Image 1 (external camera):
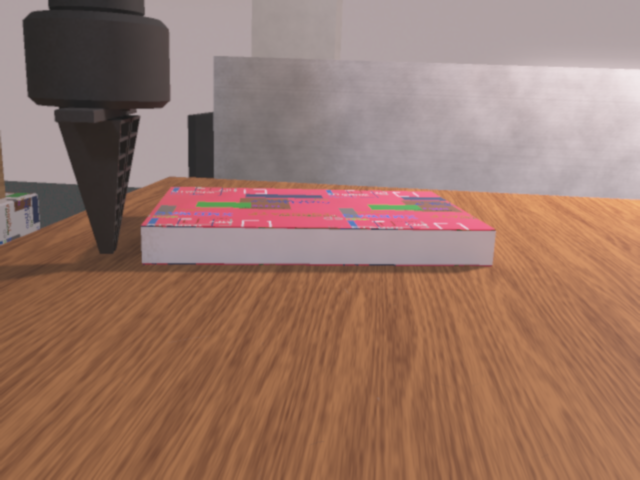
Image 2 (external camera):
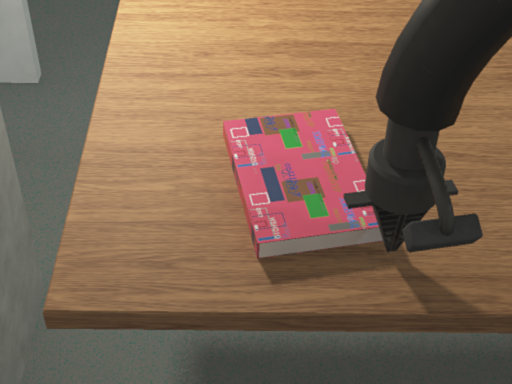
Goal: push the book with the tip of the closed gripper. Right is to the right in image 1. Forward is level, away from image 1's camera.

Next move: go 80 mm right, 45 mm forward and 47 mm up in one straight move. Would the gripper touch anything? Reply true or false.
true
